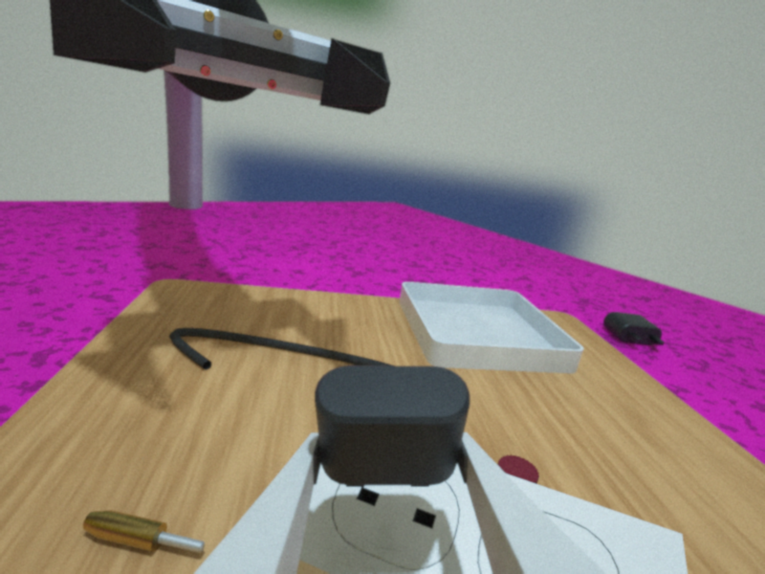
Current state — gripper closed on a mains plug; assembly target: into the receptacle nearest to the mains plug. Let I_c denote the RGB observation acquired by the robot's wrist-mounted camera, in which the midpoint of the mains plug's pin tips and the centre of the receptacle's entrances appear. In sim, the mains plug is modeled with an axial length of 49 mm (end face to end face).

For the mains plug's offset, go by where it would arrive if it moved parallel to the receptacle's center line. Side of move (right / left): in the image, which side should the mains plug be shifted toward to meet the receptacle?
Right
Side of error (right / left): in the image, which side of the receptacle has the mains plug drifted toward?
Left
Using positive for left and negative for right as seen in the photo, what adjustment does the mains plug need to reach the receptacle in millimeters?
-3 mm
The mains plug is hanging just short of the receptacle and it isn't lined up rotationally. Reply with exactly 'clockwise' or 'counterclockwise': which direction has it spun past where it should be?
counterclockwise
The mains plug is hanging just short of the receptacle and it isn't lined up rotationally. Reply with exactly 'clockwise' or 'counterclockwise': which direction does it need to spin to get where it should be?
clockwise
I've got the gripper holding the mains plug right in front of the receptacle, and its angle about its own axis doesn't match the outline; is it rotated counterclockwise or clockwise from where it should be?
It's rotated 21.6° counterclockwise from where it should be.
